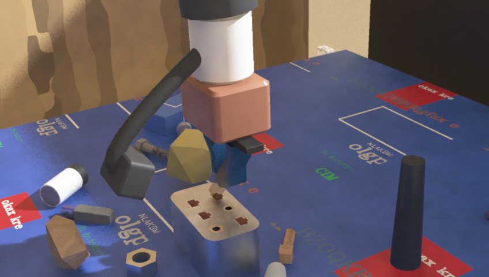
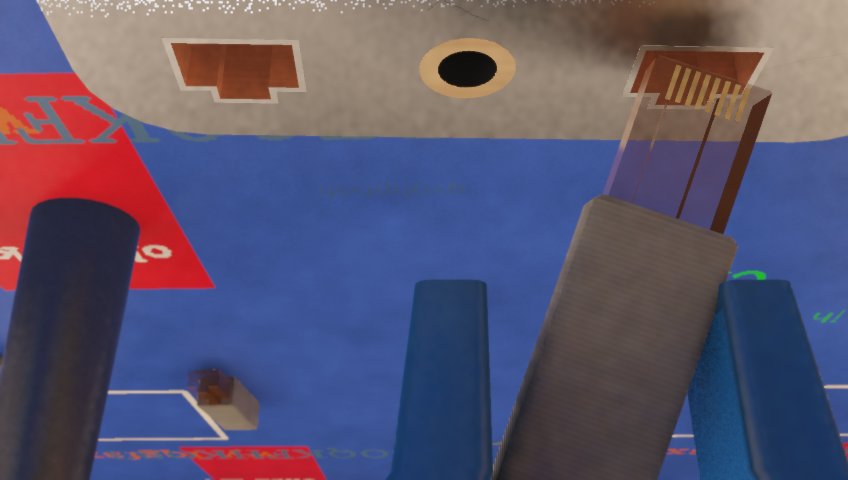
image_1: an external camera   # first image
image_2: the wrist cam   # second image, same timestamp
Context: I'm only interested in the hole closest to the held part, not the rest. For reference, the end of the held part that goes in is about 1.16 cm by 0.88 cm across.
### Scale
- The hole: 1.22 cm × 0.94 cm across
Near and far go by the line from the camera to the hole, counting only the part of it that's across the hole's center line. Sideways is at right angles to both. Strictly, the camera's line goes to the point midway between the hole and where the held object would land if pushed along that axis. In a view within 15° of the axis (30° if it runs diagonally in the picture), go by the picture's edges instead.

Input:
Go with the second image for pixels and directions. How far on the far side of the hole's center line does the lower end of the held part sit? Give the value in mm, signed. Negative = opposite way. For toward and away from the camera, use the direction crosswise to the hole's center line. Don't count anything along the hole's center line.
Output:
-3.0

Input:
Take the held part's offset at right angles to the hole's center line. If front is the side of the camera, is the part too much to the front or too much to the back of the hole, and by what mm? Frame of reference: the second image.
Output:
Too much to the front, 3.0 mm.

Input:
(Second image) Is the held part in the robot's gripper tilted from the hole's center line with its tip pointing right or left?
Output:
right

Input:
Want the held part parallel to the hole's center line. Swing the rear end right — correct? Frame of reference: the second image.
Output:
yes

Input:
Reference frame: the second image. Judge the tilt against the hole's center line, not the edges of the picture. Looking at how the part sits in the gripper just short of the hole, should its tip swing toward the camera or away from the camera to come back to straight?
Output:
Its tip should swing 18° away from the camera.

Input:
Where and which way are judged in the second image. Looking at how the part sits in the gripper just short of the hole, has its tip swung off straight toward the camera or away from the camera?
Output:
Its tip has swung 18° toward the camera.

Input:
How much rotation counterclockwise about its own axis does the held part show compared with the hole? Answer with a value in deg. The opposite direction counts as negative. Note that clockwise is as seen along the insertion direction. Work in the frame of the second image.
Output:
+1
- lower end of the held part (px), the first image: [213, 194]
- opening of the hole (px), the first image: [216, 196]
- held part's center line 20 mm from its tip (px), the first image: [224, 178]
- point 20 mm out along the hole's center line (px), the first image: [215, 177]
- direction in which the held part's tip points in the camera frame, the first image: [-0.49, 0.75, 0.45]
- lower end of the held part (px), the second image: [707, 79]
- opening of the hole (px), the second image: [695, 72]
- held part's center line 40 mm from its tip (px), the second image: [576, 454]
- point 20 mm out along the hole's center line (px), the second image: [723, 241]
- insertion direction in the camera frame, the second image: [0.00, -0.89, 0.45]
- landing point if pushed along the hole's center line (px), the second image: [702, 53]
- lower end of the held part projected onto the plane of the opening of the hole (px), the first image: [213, 197]
